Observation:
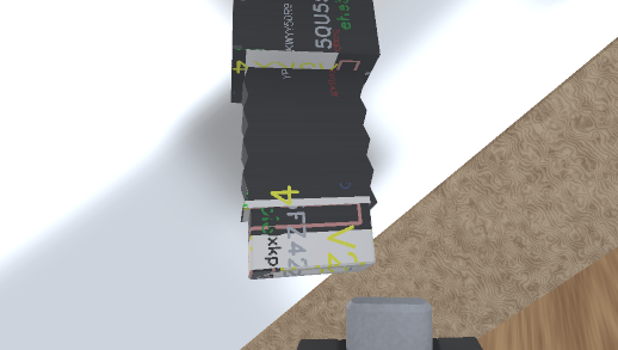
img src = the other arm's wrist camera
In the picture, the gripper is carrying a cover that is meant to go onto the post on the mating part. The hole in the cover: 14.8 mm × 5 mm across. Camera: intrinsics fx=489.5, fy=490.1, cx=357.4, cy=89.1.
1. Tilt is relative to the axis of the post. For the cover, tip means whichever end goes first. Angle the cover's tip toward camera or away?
away

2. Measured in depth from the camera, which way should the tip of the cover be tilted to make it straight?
Away from the camera

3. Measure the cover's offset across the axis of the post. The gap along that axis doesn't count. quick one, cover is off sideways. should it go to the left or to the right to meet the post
to the right

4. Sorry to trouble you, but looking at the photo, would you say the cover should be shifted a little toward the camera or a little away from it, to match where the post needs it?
away

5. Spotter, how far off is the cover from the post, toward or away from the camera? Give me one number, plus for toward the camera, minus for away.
+4.5 mm

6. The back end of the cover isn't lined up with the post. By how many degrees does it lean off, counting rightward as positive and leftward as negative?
-4°
